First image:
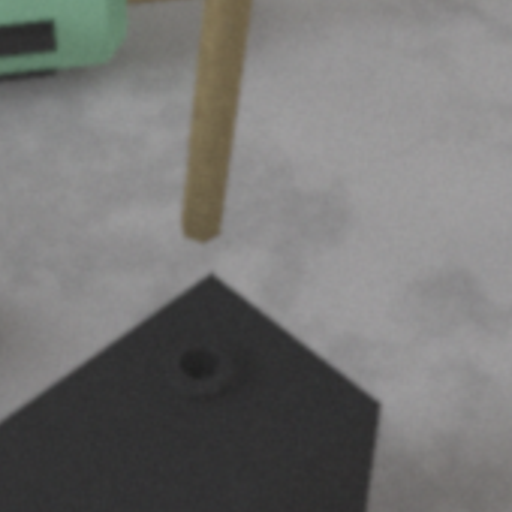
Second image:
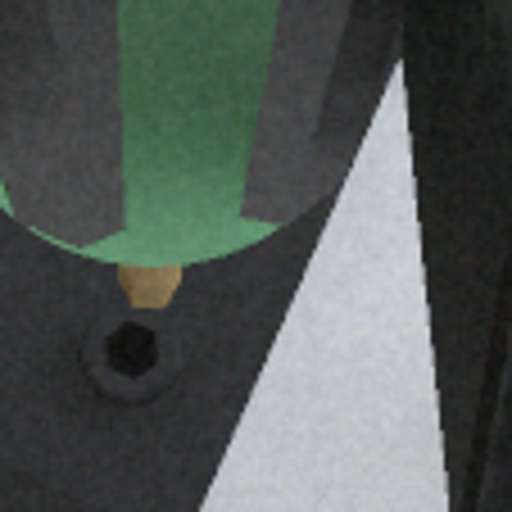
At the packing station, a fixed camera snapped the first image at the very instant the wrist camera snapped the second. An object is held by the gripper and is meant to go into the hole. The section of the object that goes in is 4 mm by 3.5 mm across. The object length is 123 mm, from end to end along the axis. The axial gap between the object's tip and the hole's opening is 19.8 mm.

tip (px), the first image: (200, 230)
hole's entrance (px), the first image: (199, 363)
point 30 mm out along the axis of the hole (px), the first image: (205, 145)
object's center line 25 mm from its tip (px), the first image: (226, 17)
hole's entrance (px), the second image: (131, 349)
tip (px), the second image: (149, 281)
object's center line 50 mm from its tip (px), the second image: (153, 79)
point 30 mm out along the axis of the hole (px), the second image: (158, 257)
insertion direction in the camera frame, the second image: [-0.07, 0.42, 0.90]
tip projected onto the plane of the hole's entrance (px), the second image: (132, 339)
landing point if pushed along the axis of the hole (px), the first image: (196, 368)
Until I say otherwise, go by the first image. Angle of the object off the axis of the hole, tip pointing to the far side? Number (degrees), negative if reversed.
-1
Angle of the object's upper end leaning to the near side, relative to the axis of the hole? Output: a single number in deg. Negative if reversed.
-1
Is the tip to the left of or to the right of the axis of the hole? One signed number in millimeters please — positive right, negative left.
-0.3
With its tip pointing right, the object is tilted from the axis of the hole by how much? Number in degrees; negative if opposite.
-4
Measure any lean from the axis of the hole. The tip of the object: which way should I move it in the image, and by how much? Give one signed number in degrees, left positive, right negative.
-4°
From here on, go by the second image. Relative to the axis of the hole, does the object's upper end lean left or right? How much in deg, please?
left, 3 degrees
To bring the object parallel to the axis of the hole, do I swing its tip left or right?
left
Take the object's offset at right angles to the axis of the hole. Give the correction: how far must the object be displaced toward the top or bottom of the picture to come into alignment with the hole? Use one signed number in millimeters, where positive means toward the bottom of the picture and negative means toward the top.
+0.7 mm
